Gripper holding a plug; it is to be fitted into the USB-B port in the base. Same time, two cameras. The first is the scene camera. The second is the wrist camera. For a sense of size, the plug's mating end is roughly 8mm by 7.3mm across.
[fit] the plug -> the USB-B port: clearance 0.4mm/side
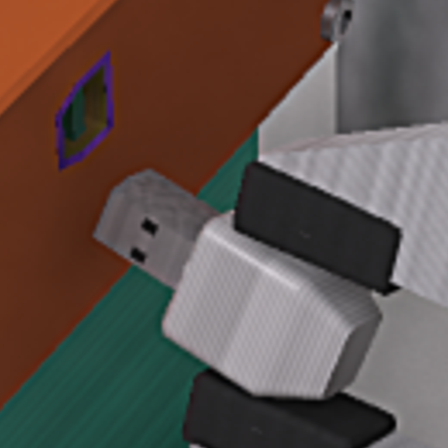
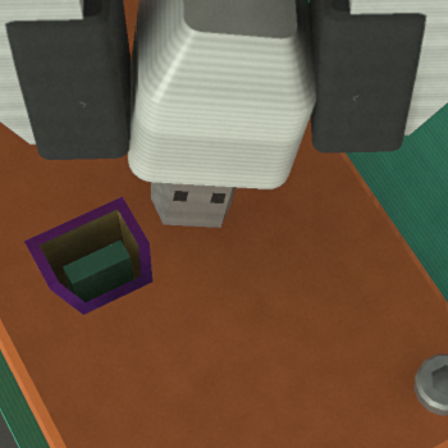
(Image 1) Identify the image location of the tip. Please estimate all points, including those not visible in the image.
(118, 206)

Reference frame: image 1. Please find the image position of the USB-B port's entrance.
(84, 115)

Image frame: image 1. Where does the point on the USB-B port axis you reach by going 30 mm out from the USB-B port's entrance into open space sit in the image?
(332, 221)

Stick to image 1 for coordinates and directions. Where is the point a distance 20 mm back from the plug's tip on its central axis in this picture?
(271, 304)

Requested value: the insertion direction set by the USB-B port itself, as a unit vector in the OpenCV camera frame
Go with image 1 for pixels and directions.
[-0.82, -0.29, 0.49]

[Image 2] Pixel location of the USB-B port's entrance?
(95, 258)

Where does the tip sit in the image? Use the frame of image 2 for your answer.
(191, 195)

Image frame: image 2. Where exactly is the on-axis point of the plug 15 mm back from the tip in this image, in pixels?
(212, 107)

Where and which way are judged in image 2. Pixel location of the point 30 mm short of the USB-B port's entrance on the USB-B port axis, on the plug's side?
(55, 77)

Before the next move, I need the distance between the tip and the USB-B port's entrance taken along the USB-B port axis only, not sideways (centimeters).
0.39

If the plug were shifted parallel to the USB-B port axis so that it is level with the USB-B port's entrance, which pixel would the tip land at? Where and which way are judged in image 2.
(192, 215)

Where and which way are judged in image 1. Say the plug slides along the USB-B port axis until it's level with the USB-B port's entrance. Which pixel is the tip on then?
(87, 192)

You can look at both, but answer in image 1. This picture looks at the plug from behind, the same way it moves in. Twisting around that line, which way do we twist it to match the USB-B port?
Counterclockwise.

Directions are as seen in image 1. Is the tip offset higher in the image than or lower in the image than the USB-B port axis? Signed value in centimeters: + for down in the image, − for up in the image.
0.73

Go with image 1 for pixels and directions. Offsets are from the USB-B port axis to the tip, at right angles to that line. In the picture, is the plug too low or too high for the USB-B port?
It's too low in the picture.

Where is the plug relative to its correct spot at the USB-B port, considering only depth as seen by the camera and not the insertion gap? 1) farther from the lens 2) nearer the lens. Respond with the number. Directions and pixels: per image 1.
1

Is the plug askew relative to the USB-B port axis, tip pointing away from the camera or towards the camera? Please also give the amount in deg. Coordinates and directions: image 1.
4 degrees towards

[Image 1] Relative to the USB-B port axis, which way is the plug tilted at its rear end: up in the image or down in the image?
Down

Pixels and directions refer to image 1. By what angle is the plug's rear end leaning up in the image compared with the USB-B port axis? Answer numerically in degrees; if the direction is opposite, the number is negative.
-8
